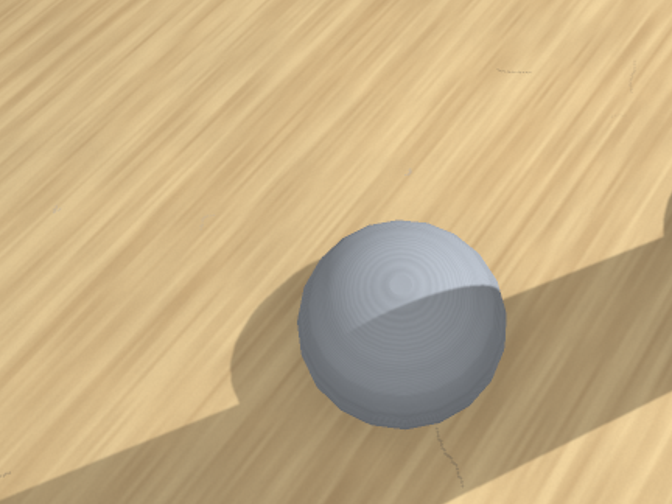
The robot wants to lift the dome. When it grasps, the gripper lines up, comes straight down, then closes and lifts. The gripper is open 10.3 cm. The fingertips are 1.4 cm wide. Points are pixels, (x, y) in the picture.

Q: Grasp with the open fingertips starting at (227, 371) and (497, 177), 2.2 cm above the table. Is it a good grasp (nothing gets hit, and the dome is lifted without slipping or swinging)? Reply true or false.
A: false
